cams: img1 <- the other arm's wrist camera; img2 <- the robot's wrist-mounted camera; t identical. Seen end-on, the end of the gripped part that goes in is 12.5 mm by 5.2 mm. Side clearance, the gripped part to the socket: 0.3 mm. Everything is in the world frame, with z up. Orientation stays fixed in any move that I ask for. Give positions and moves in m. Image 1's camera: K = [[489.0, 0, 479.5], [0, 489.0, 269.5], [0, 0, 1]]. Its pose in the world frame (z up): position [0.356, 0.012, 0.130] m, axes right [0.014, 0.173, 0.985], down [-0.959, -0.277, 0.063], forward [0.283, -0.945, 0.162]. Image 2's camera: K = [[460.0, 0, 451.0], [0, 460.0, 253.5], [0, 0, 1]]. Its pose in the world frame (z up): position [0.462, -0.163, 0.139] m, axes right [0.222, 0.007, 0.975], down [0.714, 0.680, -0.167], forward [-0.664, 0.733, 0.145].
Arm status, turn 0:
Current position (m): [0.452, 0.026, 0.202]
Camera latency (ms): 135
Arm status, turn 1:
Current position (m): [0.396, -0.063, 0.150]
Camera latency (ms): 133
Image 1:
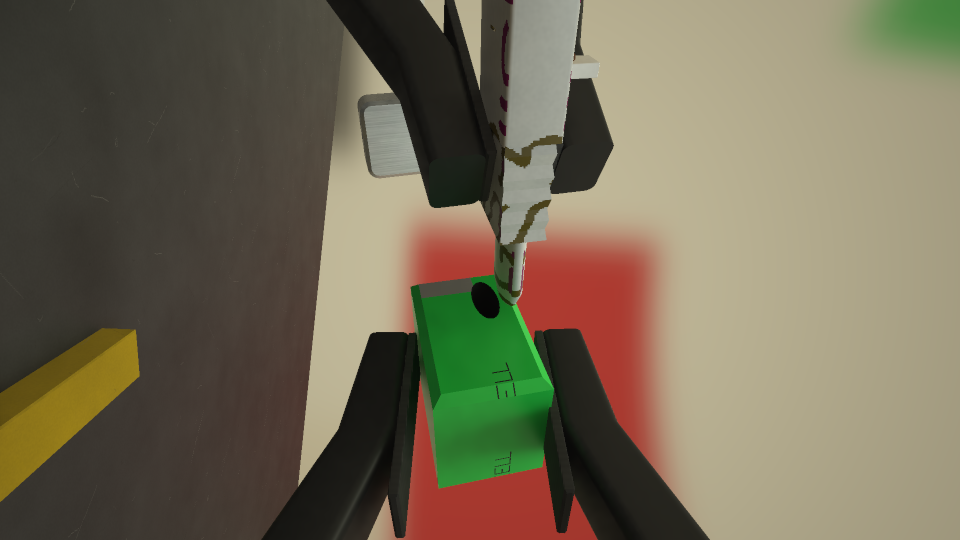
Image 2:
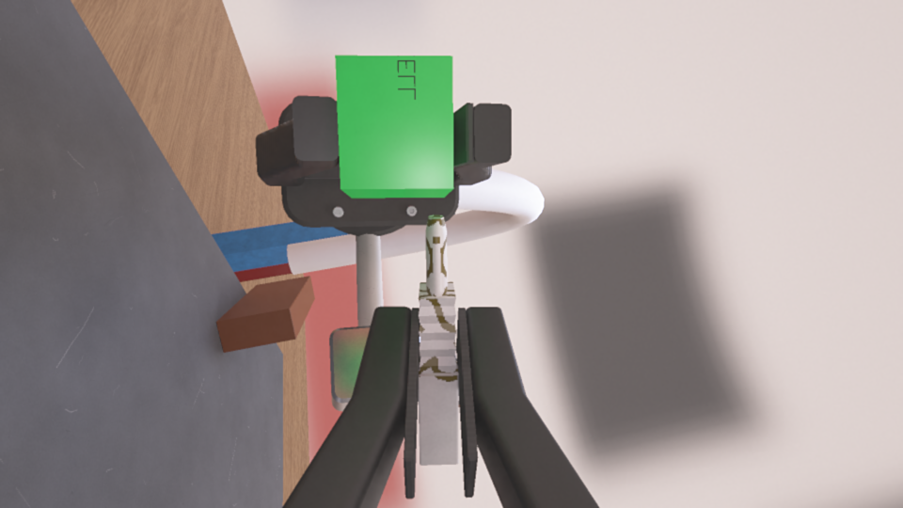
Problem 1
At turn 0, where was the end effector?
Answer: [0.452, 0.026, 0.202]
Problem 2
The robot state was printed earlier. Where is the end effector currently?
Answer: [0.396, -0.063, 0.150]
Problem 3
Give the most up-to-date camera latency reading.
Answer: 133 ms
